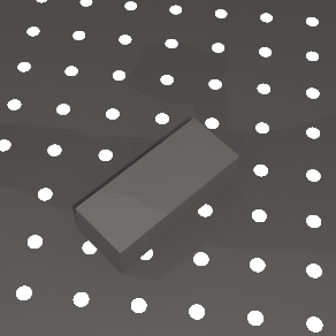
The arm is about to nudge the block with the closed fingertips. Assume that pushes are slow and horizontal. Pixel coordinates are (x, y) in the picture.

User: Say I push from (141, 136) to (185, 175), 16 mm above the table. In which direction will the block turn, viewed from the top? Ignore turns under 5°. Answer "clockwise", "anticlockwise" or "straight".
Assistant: clockwise
